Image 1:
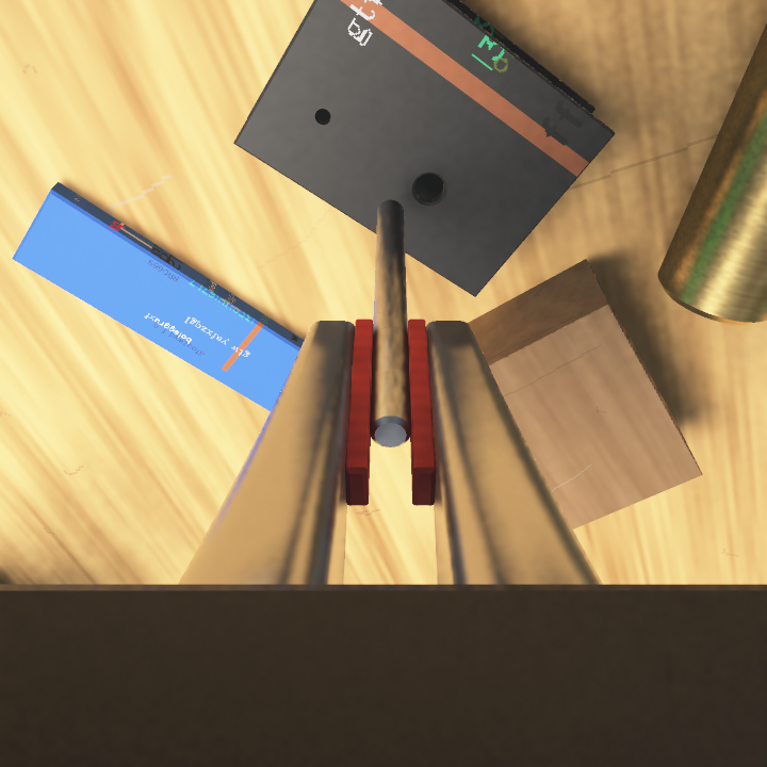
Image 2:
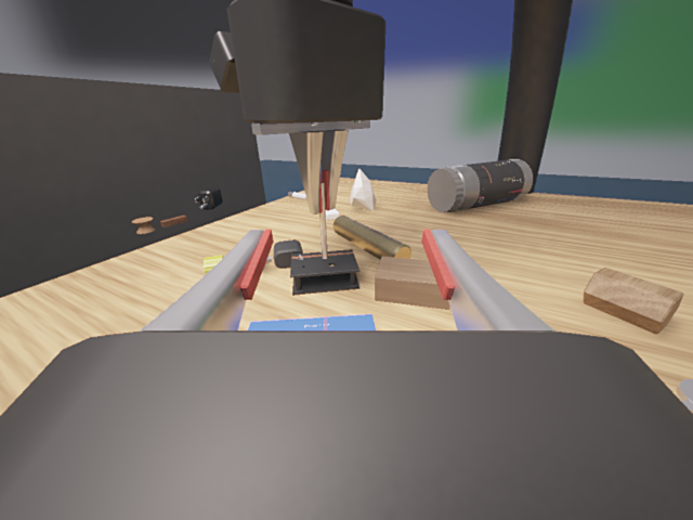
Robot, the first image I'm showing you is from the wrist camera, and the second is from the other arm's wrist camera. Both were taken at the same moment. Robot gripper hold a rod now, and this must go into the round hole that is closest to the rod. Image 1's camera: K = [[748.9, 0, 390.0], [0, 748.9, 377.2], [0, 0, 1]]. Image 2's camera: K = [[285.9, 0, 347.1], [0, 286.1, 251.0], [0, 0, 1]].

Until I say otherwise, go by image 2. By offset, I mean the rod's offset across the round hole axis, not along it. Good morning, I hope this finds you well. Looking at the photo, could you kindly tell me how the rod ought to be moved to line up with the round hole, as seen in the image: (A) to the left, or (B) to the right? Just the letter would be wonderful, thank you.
B
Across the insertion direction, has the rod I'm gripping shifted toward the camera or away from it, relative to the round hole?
It has shifted toward the camera.
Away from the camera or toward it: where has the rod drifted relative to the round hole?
Toward it
